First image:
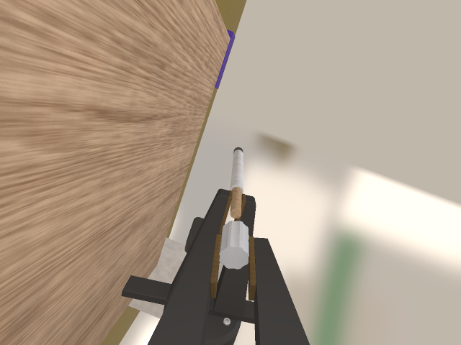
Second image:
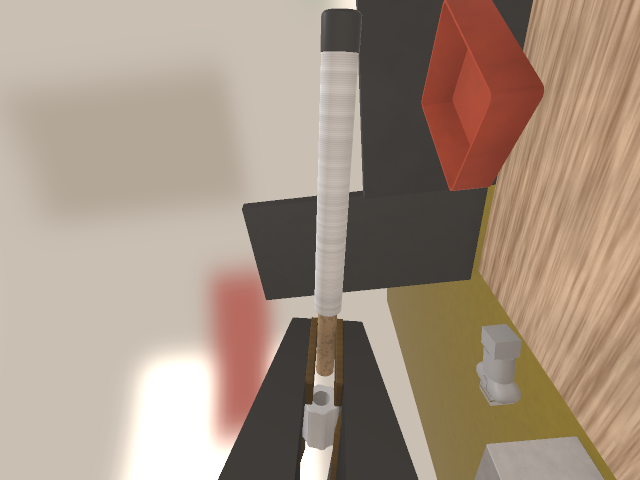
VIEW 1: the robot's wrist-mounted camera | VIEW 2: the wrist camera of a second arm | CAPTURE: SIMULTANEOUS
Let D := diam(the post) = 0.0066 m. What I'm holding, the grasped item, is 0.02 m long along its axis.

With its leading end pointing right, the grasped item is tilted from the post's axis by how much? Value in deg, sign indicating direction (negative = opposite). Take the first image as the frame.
0

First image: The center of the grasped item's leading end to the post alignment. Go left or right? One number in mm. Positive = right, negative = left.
-0.2

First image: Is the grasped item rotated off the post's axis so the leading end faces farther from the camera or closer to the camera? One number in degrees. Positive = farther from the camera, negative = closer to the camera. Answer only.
-2

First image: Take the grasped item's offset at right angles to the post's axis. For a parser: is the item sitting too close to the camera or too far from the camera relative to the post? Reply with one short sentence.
It is too far from the camera.

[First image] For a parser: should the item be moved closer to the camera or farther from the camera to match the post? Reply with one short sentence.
It should be moved closer to the camera.

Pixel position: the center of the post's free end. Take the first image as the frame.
x=235, y=213

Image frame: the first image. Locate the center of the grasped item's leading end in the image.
x=235, y=230

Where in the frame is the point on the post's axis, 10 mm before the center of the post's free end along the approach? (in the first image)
x=235, y=224

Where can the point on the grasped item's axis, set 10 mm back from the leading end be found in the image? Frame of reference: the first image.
x=234, y=243

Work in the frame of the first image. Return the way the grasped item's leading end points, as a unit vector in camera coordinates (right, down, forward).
[0.05, -0.42, 0.90]

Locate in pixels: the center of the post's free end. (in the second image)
x=324, y=369

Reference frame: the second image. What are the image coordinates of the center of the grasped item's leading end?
x=321, y=398

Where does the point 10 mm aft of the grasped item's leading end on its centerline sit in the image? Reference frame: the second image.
x=320, y=416

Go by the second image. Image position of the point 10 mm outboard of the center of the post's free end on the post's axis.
x=323, y=388

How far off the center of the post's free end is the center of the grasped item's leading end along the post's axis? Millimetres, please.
12.3 mm

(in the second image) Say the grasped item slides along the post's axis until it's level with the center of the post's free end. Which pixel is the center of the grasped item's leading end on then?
x=322, y=374

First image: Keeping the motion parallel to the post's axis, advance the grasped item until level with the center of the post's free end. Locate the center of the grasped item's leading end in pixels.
x=235, y=217
